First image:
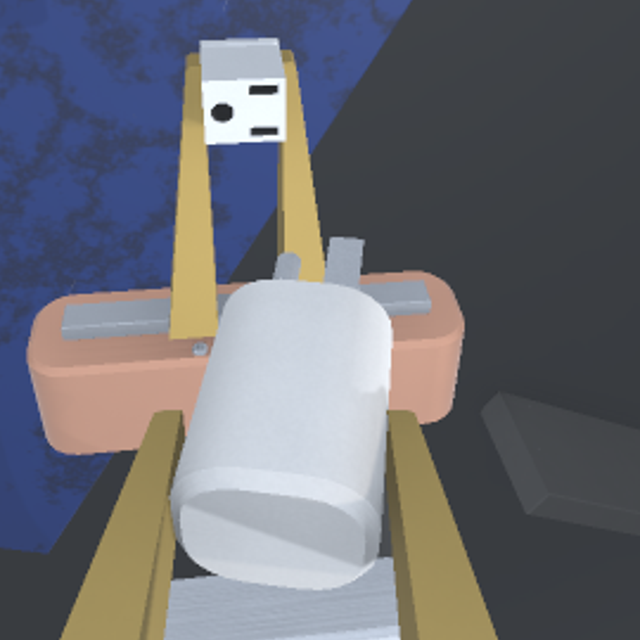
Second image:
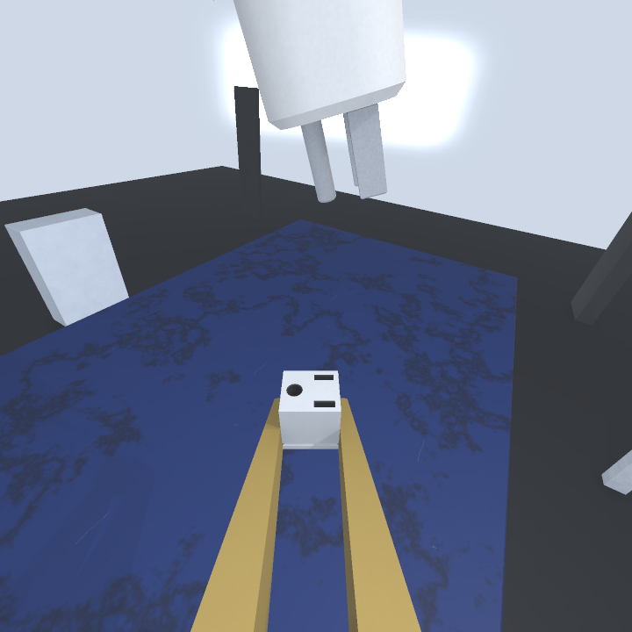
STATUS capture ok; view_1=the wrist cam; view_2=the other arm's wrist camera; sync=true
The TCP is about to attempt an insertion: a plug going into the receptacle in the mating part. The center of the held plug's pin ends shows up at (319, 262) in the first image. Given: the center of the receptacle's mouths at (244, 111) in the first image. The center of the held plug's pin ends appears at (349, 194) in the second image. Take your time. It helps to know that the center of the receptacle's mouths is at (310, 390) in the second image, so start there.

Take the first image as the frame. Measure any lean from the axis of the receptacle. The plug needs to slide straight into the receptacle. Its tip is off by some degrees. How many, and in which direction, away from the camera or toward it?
2 degrees, away from the camera.

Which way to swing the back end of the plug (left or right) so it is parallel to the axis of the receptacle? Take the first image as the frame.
right

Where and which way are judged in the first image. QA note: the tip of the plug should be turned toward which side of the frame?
Left

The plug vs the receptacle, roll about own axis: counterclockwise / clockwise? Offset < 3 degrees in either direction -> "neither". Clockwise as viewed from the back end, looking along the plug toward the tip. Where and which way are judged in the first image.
neither

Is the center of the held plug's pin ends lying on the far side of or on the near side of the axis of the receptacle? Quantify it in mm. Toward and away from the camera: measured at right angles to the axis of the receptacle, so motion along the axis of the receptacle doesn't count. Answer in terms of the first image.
near side, 4.9 mm

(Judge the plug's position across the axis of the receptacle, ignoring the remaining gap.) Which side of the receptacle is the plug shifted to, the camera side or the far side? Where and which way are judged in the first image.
The camera side, 4.9 mm.
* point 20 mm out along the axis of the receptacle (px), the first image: (249, 154)
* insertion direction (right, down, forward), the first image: [-0.12, -0.59, 0.80]
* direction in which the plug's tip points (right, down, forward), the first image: [0.12, -0.59, 0.80]
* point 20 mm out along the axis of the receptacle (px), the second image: (309, 349)
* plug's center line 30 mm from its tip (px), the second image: (323, 43)
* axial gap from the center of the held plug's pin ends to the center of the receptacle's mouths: 68.0 mm
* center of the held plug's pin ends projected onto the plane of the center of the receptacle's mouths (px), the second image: (338, 377)
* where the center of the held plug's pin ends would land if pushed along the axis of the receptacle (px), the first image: (285, 89)

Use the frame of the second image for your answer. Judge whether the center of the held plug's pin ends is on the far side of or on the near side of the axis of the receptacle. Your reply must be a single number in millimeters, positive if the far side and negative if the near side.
6.7

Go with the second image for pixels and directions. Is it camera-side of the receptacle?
No.
